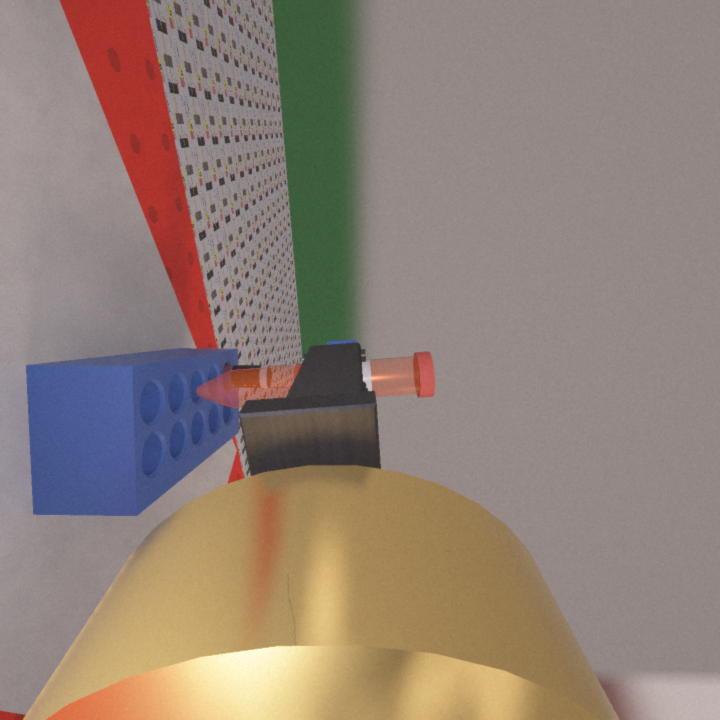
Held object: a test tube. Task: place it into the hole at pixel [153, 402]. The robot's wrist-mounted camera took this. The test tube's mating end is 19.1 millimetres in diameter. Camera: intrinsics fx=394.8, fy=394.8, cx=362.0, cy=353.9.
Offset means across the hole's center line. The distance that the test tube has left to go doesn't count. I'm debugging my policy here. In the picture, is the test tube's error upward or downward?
Upward
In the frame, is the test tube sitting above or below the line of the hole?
Above
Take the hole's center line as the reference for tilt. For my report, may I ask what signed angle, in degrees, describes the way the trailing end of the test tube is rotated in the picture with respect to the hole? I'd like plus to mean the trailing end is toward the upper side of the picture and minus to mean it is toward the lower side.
+5°
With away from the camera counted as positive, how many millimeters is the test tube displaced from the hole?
-19 mm
